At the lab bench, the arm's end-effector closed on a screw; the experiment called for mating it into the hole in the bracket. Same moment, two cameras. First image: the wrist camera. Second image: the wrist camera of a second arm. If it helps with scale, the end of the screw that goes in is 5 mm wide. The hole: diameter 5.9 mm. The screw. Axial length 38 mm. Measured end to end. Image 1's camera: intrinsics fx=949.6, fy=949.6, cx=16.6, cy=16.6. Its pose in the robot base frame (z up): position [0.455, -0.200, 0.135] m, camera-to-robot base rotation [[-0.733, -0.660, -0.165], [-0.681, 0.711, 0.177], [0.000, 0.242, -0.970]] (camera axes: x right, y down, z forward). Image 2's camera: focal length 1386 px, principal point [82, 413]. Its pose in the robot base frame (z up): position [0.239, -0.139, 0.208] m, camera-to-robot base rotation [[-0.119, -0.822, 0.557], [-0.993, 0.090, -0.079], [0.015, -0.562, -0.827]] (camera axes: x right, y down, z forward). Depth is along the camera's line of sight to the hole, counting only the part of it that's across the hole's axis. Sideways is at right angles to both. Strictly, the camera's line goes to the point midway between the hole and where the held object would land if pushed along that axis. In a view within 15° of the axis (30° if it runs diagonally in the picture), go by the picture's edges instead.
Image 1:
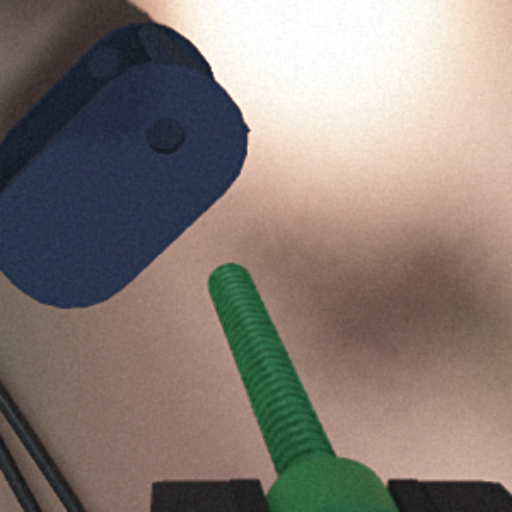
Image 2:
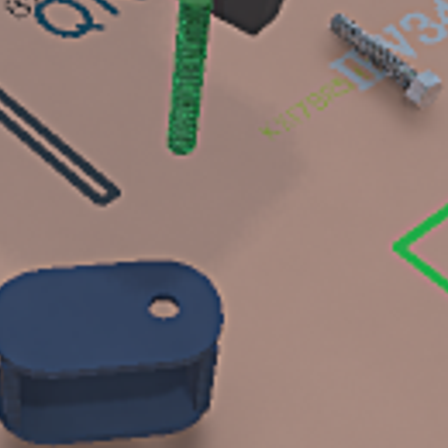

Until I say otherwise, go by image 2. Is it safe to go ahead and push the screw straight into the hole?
Yes. It's lined up and straight, so guide it straight in.
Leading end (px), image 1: [229, 282]
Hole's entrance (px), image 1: [166, 136]
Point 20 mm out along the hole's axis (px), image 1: [189, 191]
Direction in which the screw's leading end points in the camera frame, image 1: [0.00, -0.24, 0.97]
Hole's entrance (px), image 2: [164, 305]
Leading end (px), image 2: [181, 145]
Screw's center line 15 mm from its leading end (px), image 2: [188, 77]
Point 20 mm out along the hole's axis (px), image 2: [171, 236]
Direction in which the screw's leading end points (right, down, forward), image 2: [-0.02, 0.56, 0.83]
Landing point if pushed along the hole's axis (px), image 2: [164, 306]
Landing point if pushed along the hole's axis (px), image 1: [167, 136]
